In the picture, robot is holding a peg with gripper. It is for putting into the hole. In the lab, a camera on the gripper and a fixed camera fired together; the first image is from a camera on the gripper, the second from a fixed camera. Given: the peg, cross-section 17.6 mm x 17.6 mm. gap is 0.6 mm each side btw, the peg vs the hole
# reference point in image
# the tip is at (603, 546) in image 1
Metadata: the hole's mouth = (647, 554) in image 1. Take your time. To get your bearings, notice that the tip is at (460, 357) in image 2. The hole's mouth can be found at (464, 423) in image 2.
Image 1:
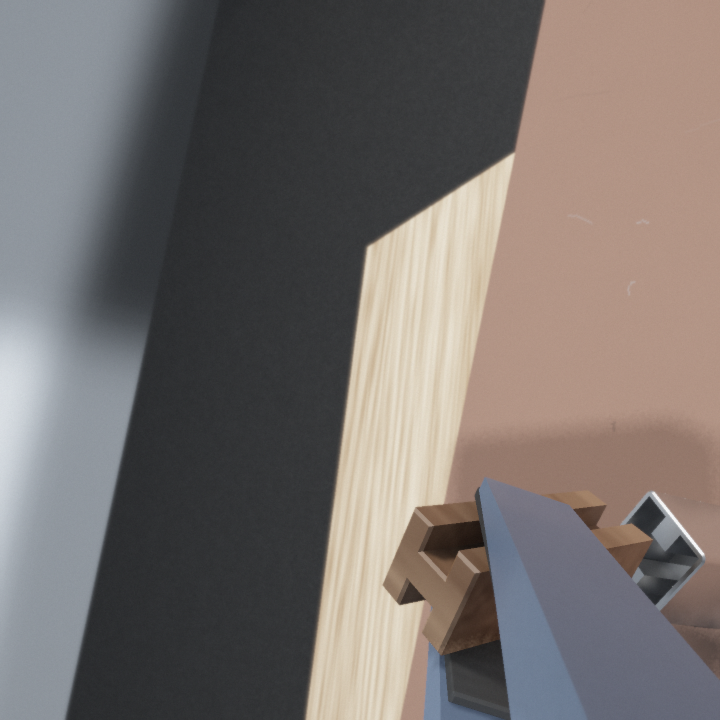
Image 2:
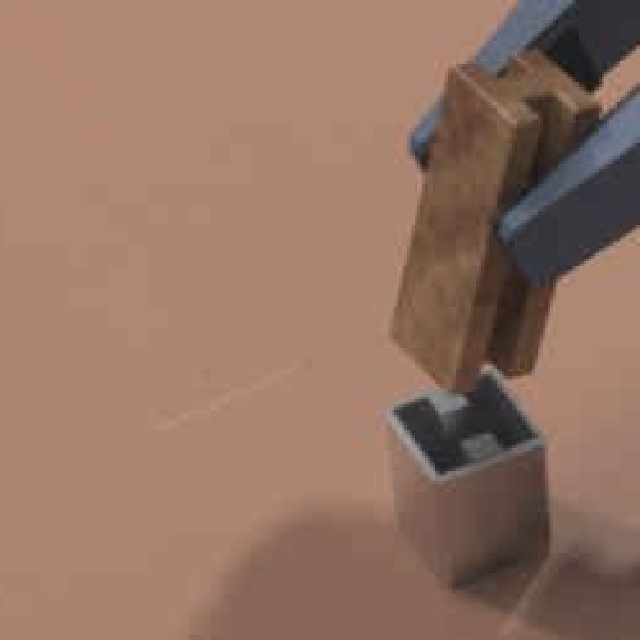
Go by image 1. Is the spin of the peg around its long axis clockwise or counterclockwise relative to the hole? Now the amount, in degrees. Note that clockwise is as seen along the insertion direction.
10° counterclockwise

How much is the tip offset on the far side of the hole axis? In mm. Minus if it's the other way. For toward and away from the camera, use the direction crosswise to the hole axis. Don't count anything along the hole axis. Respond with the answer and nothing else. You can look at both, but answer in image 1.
-1

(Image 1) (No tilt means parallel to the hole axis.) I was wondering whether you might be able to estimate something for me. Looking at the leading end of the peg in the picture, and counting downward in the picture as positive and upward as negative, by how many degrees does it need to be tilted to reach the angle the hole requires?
+11°

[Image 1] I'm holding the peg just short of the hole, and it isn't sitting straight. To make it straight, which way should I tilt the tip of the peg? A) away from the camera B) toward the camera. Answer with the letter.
B
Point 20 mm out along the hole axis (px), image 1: (583, 543)
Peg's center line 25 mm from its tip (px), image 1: (531, 560)
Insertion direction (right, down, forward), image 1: [0.87, 0.24, 0.43]
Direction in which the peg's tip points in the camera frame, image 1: [0.78, 0.06, 0.63]
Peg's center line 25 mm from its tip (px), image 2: (490, 235)
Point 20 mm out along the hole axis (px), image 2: (457, 336)
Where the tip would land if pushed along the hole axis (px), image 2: (466, 421)
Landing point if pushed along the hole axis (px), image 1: (649, 554)

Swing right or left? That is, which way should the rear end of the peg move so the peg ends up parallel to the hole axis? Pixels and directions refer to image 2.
Left

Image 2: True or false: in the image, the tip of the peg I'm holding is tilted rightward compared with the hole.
False
